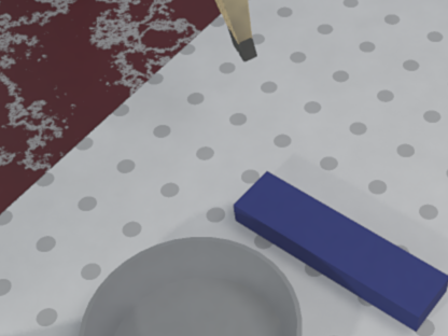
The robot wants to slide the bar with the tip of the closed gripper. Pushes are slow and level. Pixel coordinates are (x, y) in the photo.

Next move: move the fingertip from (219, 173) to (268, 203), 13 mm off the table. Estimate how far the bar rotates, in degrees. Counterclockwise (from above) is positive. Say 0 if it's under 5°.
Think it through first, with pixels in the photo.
In the photo, it goes mostly right.
The center of mass is at (337, 247).
The push's line passes through the center of mass.
Pushing right, through the center of mass, slides it with almost no turn.
Answer: 0
